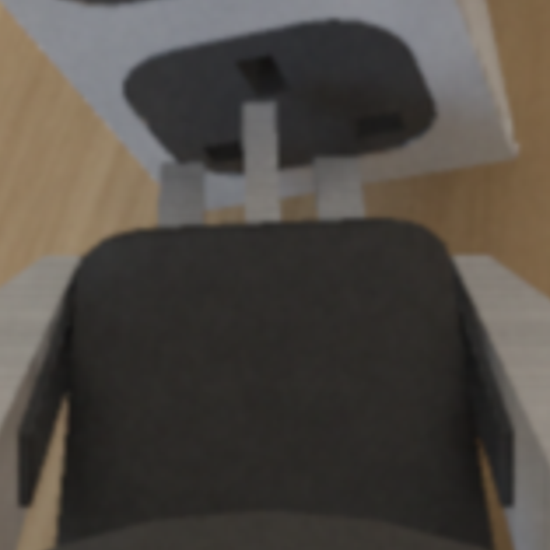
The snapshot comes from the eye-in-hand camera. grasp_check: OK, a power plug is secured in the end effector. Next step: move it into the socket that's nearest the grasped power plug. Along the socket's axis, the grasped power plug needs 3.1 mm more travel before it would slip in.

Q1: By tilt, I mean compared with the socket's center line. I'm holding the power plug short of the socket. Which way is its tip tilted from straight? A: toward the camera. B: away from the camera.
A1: A
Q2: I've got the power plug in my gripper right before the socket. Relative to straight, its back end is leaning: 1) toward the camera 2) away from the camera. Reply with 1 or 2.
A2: 2
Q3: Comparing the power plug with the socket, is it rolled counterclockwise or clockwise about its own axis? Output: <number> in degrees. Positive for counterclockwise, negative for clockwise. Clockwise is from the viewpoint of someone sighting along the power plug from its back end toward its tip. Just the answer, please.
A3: -19
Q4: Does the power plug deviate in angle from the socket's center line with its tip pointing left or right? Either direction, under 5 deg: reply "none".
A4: none
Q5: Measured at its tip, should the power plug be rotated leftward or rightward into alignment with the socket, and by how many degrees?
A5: Rightward, 2°
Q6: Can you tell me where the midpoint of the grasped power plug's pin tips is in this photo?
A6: (258, 135)
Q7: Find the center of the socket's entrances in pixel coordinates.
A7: (282, 104)
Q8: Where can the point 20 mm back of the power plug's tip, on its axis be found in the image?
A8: (264, 298)
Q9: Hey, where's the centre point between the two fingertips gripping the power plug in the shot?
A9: (266, 282)
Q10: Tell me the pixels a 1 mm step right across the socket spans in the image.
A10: 7.2
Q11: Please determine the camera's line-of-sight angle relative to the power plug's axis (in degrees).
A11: 68
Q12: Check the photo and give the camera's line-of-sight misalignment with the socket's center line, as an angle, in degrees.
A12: 60
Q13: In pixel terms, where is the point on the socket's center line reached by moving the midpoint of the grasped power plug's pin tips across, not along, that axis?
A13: (282, 126)
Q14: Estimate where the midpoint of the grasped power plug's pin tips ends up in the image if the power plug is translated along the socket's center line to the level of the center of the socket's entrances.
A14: (259, 114)
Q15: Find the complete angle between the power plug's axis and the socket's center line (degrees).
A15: 7
